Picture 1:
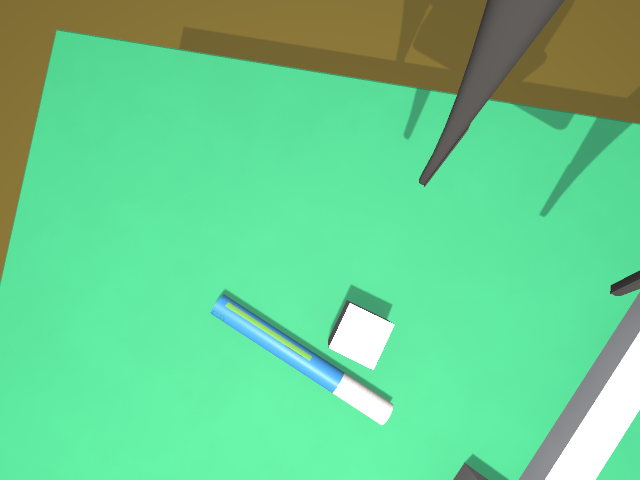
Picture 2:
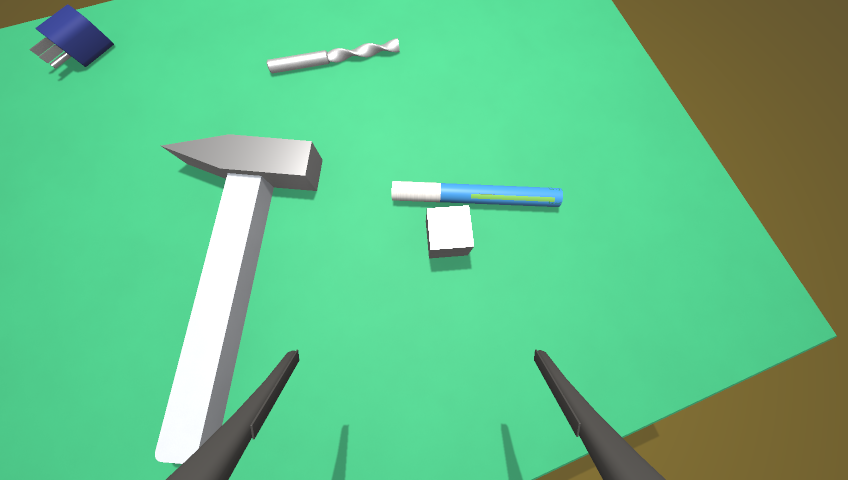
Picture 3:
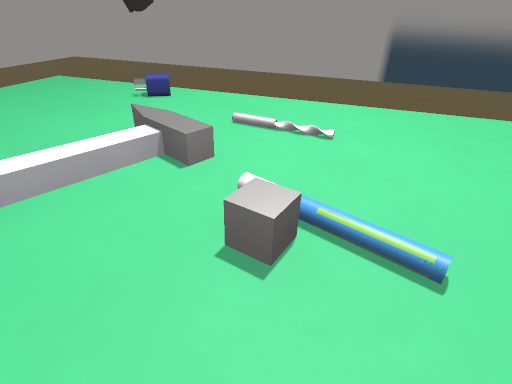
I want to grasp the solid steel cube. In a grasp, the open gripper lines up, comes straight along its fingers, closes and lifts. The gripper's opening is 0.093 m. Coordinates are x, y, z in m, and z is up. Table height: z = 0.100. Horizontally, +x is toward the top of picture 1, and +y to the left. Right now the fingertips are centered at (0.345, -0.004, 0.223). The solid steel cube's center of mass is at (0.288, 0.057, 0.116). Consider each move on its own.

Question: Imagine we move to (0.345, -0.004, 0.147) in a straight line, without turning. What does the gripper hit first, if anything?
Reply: Nothing

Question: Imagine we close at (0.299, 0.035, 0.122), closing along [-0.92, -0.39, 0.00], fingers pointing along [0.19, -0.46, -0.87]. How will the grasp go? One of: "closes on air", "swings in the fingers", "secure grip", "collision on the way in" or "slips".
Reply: slips

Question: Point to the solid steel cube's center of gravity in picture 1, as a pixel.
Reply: (359, 332)

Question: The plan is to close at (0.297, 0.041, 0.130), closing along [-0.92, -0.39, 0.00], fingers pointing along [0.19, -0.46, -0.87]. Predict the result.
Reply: It slips out as the fingers close.

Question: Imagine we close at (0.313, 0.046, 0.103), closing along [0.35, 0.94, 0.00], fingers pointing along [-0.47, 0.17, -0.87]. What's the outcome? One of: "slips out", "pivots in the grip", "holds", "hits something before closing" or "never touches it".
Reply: never touches it

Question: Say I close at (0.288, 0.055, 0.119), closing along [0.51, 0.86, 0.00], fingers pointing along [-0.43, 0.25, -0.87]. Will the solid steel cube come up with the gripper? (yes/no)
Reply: yes

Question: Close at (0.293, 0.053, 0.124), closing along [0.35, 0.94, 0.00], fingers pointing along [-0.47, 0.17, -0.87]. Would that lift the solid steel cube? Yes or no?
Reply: Yes

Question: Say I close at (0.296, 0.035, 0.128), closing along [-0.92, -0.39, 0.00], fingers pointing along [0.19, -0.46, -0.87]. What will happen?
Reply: It slips out as the fingers close.

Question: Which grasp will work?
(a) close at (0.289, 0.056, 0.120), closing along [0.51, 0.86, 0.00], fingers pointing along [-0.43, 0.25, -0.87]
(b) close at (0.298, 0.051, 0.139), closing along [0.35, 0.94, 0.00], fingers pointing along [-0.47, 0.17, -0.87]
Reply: (a)

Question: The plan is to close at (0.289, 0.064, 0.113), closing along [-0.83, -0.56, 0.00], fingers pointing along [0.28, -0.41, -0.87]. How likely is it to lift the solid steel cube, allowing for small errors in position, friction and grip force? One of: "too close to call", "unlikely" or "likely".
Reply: too close to call
